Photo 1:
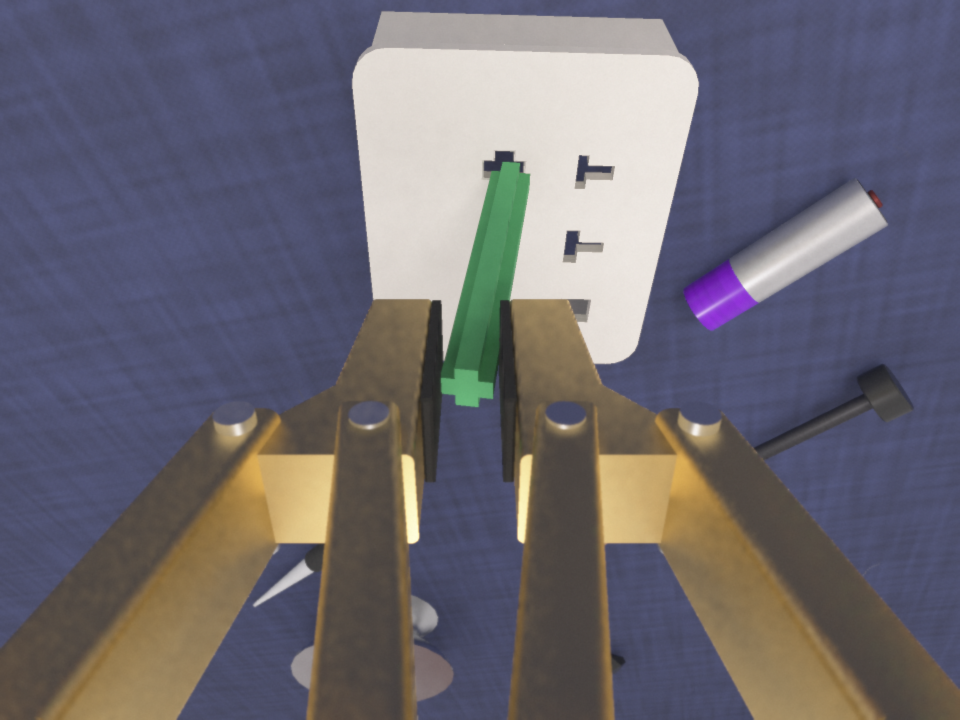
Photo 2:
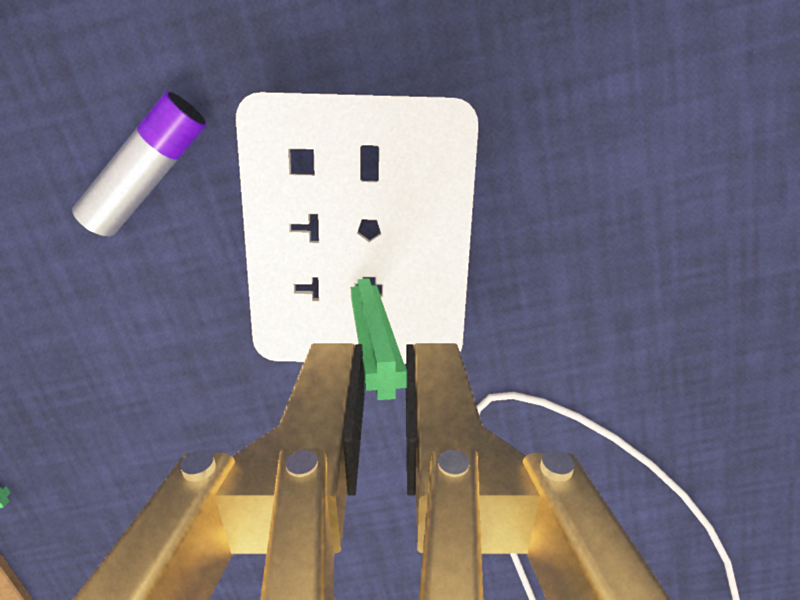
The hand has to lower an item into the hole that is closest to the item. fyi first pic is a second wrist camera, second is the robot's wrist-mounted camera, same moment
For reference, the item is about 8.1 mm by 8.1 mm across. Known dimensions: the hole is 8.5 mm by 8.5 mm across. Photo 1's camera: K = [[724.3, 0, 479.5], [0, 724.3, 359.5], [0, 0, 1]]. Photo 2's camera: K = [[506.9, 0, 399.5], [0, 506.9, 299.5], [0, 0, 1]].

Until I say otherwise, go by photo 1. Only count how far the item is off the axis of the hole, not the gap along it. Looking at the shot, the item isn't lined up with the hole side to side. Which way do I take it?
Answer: Left

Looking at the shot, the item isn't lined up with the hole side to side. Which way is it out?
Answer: Right

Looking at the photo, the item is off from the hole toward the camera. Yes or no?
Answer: No

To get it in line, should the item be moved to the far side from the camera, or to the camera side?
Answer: To the camera side, 1 mm.

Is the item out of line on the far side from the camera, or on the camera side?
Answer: On the far side from the camera, 1 mm.

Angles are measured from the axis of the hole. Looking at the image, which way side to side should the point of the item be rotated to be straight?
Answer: Left

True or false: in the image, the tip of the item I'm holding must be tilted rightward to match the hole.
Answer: False
